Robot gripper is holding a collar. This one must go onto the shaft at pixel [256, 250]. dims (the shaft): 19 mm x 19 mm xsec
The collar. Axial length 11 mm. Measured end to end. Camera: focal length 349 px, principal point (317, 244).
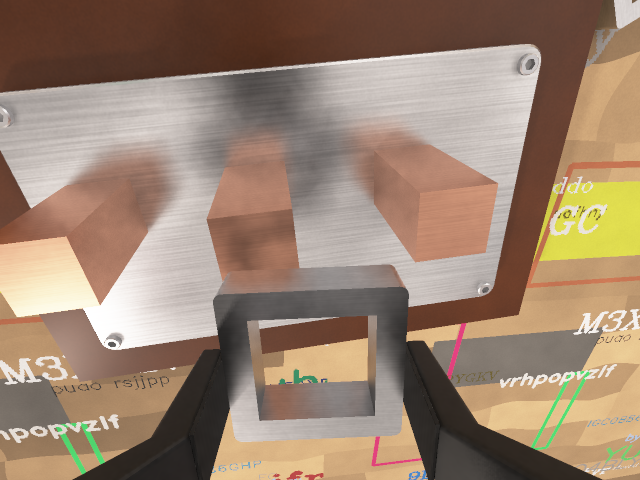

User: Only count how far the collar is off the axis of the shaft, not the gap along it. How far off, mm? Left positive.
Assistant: -11.7 mm
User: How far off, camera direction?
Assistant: 16.7 mm too far from the camera.
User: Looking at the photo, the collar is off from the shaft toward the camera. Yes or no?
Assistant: No
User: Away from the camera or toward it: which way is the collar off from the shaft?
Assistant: away
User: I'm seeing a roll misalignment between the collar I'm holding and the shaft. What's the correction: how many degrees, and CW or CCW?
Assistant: 2.8° CCW
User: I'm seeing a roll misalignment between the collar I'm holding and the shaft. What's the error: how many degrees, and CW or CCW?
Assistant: 2.8° CW
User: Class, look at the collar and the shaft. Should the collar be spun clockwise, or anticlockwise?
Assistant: anticlockwise
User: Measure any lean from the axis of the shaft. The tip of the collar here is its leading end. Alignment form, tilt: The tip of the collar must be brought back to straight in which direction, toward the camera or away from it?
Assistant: The tip must be brought back 9.2° toward the camera.
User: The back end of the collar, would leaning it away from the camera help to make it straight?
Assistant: Yes
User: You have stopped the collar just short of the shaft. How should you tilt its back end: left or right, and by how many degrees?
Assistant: Right, 6.2°
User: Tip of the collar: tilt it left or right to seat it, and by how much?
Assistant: Left by 6.2°
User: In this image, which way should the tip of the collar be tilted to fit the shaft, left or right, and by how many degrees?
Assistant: Left, 6.2 degrees
